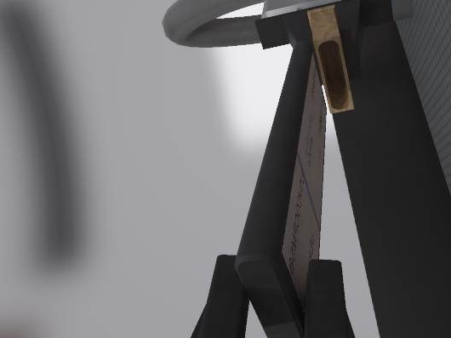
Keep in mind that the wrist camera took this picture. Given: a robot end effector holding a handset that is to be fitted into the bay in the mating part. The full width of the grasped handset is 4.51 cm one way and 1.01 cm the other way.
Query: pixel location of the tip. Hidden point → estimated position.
(310,79)
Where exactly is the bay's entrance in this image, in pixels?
(334,77)
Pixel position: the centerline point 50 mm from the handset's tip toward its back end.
(303,133)
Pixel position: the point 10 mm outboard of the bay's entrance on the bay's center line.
(336,86)
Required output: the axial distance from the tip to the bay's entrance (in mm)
12.5 mm
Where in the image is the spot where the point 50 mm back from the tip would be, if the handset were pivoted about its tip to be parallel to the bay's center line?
(315,139)
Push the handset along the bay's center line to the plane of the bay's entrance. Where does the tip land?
(309,67)
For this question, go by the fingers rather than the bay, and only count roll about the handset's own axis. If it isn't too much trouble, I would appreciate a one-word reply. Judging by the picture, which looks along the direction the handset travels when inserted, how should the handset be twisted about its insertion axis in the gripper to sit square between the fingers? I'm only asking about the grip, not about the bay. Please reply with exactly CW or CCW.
CW
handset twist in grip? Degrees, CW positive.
-17°
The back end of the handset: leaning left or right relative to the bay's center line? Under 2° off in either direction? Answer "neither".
Left
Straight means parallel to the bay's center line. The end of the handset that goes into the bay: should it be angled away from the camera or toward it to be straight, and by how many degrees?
Toward the camera, 4°
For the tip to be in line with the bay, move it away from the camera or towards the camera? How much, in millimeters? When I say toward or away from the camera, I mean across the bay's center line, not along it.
Away, 8.2 mm
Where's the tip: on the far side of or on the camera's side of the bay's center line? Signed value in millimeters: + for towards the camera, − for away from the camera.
8.2
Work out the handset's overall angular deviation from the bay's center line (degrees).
7°
